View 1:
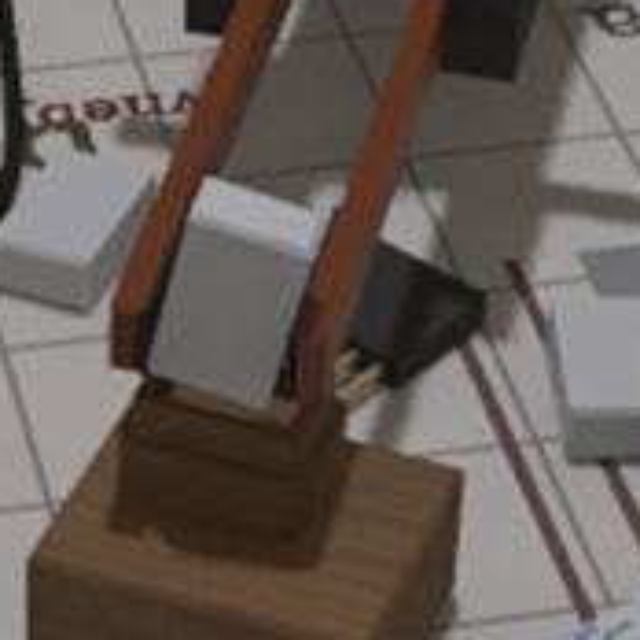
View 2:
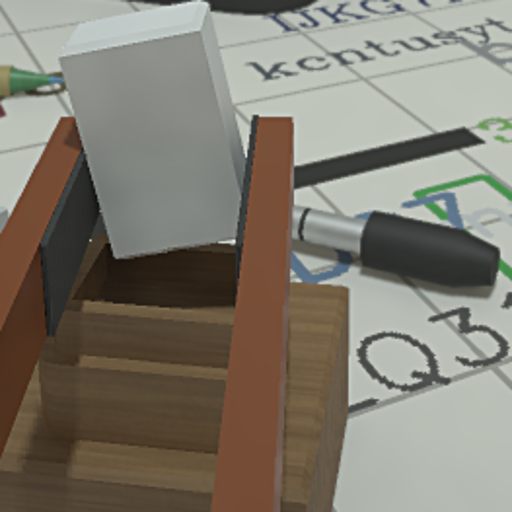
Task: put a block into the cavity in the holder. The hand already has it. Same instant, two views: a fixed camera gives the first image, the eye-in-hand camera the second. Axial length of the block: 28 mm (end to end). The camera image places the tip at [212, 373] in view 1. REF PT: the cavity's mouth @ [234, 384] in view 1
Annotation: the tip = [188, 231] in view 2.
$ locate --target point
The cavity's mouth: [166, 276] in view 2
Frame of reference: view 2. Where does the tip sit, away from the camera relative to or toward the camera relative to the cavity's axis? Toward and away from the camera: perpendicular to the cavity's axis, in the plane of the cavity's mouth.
away

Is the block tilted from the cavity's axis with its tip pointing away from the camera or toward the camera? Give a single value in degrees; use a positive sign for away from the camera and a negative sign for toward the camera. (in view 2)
-2

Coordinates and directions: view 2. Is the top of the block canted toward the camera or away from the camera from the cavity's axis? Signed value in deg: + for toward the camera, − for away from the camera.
-2

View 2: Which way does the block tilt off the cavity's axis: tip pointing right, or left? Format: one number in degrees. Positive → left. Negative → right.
-11

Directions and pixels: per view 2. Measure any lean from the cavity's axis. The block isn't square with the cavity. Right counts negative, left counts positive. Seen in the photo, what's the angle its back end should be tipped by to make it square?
-11°

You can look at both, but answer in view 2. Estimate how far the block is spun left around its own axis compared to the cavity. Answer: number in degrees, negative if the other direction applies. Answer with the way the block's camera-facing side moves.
-8

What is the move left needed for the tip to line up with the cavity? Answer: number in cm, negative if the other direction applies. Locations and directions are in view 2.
+0.29

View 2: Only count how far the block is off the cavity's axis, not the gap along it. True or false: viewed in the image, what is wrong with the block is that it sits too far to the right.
True

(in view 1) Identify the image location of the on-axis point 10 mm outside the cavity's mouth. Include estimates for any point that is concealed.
[237, 326]

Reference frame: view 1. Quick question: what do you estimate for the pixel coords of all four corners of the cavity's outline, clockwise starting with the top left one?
[184, 340], [318, 375], [286, 429], [150, 392]

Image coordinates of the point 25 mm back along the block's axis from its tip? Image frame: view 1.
[253, 233]

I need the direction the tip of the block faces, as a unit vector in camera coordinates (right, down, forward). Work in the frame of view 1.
[-0.21, 0.70, 0.68]

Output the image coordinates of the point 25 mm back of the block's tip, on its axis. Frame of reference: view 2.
[140, 48]

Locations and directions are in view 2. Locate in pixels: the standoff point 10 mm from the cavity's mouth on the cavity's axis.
[163, 203]

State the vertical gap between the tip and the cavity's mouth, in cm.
0.41 cm

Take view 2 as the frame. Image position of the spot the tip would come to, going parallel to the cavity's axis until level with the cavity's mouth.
[189, 260]

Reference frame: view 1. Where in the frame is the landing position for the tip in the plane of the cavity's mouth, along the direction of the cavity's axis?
[211, 397]

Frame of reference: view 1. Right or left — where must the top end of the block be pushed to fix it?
It must be pushed to the left.

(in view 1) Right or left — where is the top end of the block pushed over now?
It is pushed over to the right.
